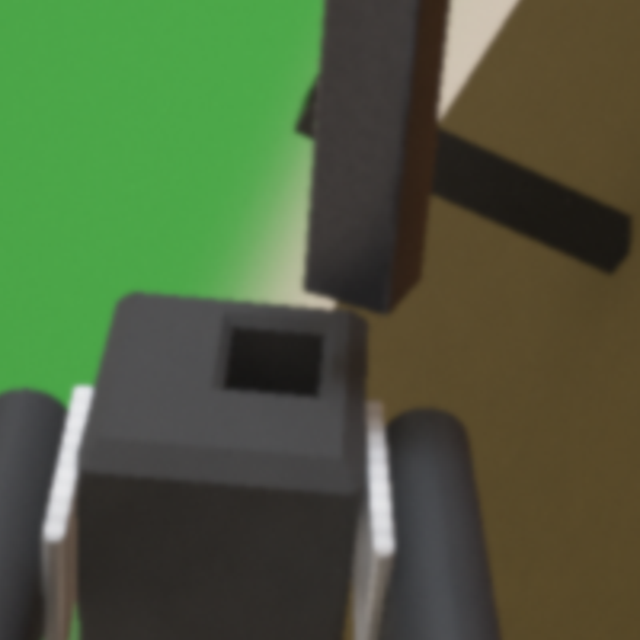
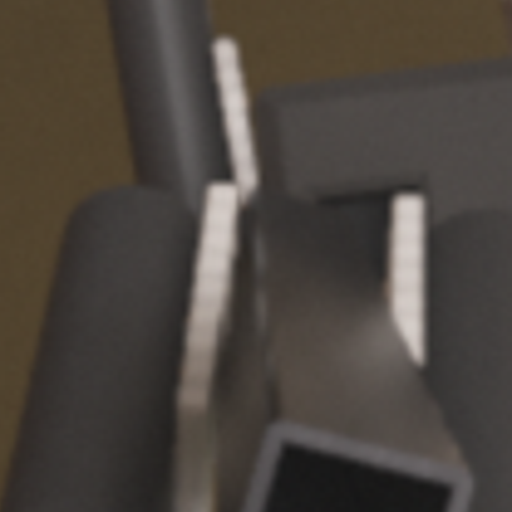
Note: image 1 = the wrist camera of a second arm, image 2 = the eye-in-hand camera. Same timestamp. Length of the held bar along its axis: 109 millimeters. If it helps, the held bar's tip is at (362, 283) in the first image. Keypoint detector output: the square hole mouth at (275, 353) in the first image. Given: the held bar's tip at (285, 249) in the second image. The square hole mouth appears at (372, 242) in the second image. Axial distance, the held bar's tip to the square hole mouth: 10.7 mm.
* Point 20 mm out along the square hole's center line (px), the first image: (287, 205)
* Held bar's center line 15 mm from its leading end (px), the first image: (374, 154)
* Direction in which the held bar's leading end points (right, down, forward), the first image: [-0.08, 0.93, 0.36]
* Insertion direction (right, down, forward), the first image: [-0.09, 0.85, 0.52]
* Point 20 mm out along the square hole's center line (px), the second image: (379, 231)
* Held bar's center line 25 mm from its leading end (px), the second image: (293, 287)
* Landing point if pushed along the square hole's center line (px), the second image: (286, 254)
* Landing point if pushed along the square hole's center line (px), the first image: (353, 360)

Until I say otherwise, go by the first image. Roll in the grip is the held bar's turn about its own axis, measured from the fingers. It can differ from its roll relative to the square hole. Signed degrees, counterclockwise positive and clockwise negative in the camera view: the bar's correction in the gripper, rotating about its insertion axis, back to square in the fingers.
12°

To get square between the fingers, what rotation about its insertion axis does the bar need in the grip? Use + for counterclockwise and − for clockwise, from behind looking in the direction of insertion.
12°

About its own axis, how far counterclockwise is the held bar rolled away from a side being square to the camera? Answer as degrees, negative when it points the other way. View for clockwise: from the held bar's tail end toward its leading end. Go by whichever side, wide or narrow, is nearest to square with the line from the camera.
-21

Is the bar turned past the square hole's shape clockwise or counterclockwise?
clockwise

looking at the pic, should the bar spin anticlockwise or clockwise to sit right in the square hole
anticlockwise

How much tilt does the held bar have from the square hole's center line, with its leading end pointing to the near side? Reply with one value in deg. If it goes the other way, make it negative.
10

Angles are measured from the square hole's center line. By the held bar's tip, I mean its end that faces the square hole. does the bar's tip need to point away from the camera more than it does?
yes

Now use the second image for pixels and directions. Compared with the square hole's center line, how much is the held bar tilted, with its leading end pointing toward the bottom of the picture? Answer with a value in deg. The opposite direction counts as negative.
-10
